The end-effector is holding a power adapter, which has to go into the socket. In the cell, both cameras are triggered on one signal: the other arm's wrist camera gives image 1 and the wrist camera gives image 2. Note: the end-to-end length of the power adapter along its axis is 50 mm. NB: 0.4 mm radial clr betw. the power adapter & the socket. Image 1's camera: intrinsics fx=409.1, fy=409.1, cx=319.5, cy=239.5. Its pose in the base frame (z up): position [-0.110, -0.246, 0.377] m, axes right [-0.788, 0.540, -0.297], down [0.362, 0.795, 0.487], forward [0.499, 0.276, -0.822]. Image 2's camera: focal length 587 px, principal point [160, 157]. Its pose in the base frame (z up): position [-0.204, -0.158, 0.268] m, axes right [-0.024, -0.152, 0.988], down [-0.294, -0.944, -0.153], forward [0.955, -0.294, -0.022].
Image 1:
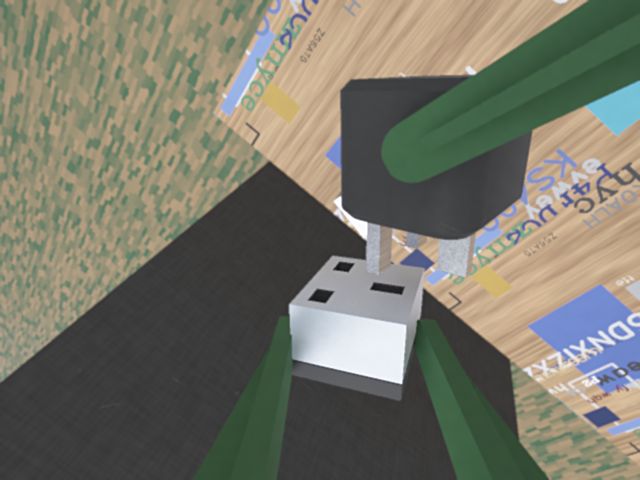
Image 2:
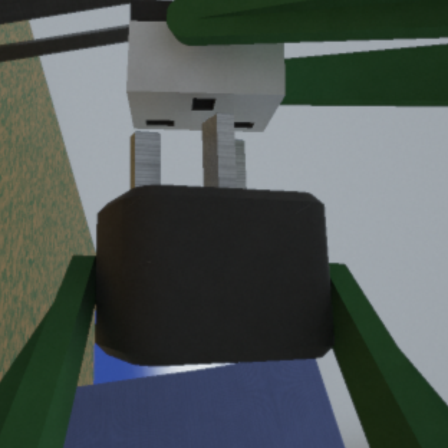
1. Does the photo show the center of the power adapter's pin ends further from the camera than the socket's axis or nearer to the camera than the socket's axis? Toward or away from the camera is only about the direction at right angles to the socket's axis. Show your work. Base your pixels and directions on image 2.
Image 2: tip at [203, 126], socket at [201, 113]
Image 1: tip at [428, 265], socket at [363, 284]
Let g be the gap along the axis, d the offset away from image 2's camera, and s the offset to the right in image 2
s ≈ 0.6 mm
In image 2 it looks 2.9 mm out along the axis: 0.95 g + 0.3 d = 2.9
In image 1 it looks 18.2 mm across the axis (right is positive): -0.98 d - 0.19 s = 18.2
Solving: g = 9.0 mm, d = -18.7 mm
Answer: nearer
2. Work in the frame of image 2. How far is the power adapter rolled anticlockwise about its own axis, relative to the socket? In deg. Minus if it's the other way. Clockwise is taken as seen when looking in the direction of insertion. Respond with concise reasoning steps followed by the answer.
Across its tip, its midline runs from [144, 121] to [259, 131]
Matched to the socket, that would run from [141, 127] to [265, 125]
So it's rolled about 20° clockwise
Answer: -20
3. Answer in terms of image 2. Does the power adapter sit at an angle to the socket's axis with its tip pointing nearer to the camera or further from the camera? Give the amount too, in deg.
1° nearer
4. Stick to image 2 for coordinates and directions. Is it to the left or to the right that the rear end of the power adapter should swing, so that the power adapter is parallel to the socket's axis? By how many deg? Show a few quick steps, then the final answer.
Tip at [203, 126]
30 mm back along its center line: [207, 259]
If it were straight, that would be at [201, 259]
The difference has a component of 5.7 px to the right
At about 4.63 px/mm, that's 5.7 / 4.63 = 1.2 mm
Its rear end leans asin(1.2 / 30) = 2° that way, so its tip points to the left
Answer: 2° left
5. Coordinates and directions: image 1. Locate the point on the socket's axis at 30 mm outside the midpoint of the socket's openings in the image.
[366, 187]
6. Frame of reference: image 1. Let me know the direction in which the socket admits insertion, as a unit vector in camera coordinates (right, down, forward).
[0.01, 0.94, 0.34]
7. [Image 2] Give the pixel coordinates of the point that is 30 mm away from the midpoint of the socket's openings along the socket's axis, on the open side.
[199, 227]
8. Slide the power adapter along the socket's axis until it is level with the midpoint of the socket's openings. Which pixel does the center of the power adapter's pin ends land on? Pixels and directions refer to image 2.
[204, 89]
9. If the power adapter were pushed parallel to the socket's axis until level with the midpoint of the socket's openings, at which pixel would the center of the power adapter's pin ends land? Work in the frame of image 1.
[425, 293]
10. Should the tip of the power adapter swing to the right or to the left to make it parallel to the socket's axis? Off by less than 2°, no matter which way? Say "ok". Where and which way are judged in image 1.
ok
